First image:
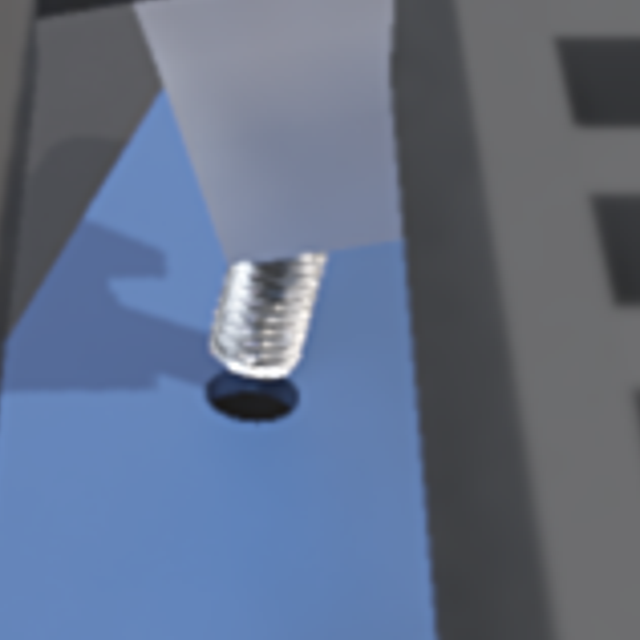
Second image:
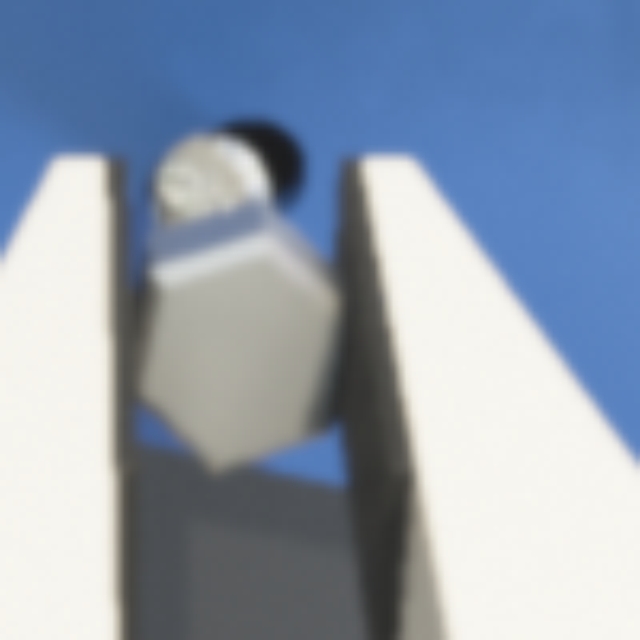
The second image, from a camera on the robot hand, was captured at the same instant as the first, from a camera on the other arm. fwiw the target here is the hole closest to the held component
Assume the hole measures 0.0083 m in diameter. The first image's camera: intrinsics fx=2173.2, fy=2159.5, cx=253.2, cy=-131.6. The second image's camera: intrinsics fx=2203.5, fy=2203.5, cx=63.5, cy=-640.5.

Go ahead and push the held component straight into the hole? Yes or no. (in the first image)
No. Tilt the held component's tail end 9° left, pivoting on its tip. Move the held component 3 mm closer to the camera. Then guide it straight in.
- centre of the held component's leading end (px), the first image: [252, 351]
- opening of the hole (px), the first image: [252, 394]
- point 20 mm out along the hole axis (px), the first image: [268, 191]
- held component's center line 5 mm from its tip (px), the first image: [265, 304]
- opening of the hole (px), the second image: [250, 171]
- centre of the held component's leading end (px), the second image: [208, 189]
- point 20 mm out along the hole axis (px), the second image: [277, 332]
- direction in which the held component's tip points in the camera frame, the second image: [-0.01, 0.02, 1.00]
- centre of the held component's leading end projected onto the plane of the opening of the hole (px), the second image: [206, 173]
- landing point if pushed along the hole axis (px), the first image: [250, 373]
